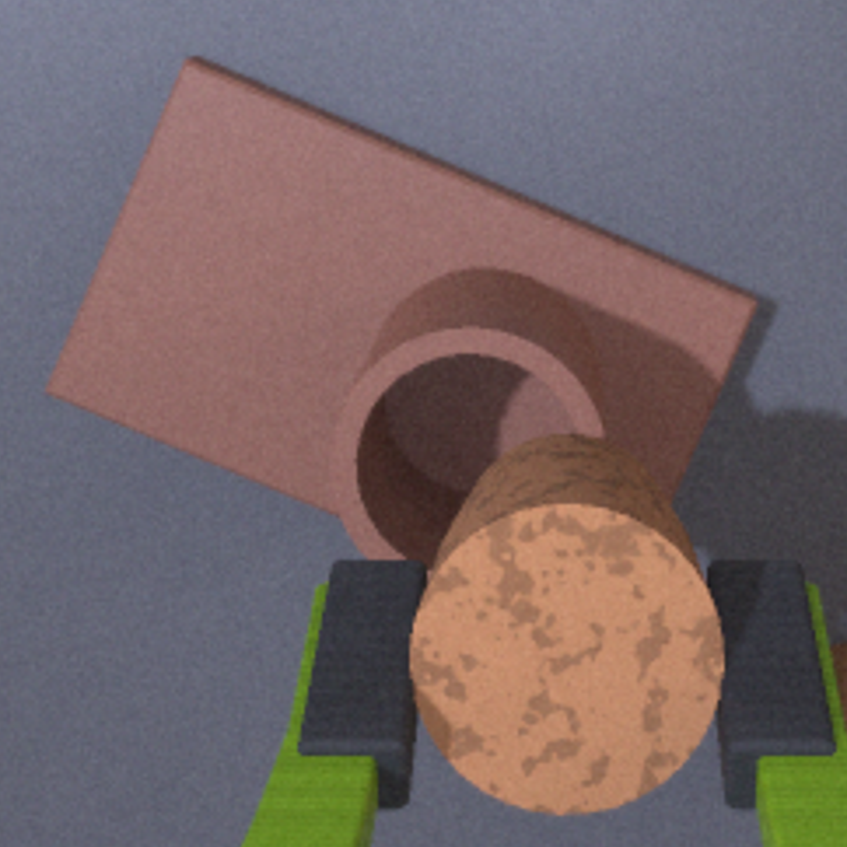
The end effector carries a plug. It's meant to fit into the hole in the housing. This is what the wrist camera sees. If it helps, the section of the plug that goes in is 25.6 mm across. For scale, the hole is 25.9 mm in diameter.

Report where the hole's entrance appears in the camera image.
(468, 465)
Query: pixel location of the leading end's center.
(566, 537)
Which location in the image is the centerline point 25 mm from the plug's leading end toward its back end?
(566, 642)
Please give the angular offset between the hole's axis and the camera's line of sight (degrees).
18°
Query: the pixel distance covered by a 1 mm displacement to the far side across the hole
8.7
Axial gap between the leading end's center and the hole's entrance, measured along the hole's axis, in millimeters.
17.1 mm
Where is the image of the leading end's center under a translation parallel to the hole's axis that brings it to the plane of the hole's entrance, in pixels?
(566, 482)
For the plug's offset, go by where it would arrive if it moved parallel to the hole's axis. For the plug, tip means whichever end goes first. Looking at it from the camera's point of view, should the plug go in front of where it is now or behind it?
front
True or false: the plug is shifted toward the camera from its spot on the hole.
False
